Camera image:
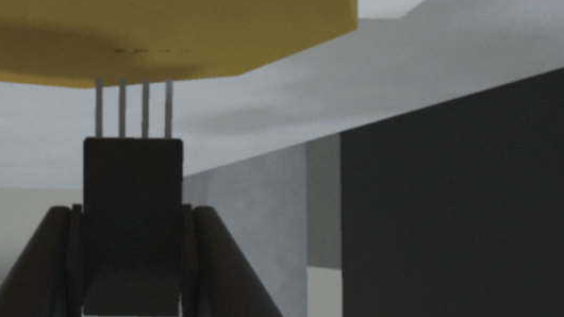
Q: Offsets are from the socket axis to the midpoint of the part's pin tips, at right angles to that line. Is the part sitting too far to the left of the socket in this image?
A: Yes
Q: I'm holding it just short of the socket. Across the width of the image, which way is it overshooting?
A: To the left.
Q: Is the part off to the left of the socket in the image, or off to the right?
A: It's off to the left.
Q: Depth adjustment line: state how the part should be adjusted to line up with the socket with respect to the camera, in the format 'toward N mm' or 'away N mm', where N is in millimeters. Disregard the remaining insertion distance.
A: away 9.2 mm
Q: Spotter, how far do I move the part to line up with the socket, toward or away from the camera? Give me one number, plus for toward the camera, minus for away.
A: -9.2 mm
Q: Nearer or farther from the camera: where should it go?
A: farther
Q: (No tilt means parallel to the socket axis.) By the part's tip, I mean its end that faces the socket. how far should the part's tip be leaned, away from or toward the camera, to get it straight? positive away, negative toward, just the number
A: +12.2°
